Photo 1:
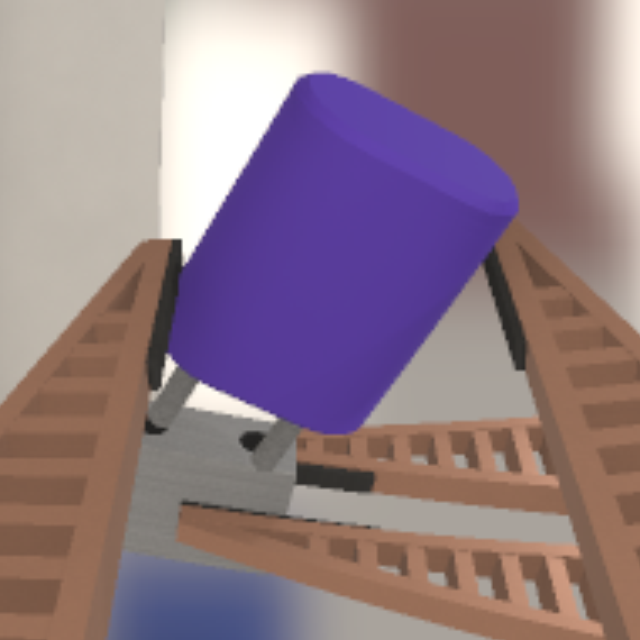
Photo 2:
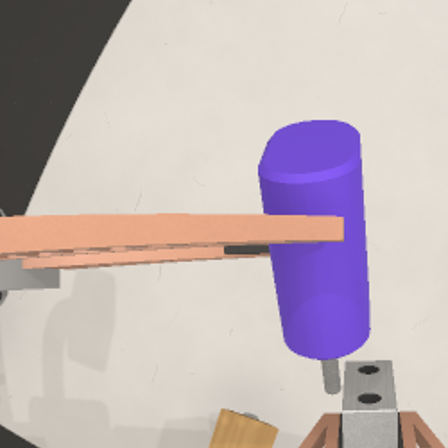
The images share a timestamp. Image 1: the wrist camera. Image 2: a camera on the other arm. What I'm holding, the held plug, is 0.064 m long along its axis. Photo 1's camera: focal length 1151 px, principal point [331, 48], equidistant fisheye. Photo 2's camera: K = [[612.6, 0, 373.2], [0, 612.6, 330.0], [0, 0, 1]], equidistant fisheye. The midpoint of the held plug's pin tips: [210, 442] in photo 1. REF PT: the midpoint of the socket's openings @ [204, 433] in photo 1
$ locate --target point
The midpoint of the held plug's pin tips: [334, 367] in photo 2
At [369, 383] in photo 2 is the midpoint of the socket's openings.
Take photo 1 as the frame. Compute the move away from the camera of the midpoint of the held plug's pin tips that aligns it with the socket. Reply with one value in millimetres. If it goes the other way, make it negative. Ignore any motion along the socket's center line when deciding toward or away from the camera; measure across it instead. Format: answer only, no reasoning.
+9.5

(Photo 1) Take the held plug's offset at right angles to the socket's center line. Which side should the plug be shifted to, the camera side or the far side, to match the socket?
The far side, 9.5 mm.

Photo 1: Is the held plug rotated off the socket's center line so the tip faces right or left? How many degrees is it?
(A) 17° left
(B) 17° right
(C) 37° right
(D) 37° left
A

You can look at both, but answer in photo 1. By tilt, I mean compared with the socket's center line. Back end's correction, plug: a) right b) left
b

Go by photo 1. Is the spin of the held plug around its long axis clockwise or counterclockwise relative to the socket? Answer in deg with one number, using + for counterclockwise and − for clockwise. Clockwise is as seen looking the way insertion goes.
0

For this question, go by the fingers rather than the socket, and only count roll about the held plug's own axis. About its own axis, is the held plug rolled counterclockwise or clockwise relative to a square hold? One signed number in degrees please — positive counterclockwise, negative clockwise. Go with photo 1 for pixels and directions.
-1

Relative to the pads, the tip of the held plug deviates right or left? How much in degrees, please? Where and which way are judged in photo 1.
Left, 33°
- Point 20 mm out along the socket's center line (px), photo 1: [223, 340]
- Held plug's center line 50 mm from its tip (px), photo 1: [364, 214]
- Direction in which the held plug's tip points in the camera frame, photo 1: [-0.50, 0.82, 0.29]
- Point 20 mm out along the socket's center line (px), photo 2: [367, 315]
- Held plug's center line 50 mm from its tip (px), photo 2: [316, 201]
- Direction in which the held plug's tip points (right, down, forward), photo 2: [0.04, 0.79, 0.61]
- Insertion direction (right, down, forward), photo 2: [0.02, 0.94, 0.34]
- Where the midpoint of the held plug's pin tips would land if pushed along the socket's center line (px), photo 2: [334, 385]
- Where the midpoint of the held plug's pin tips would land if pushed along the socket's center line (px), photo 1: [204, 467]
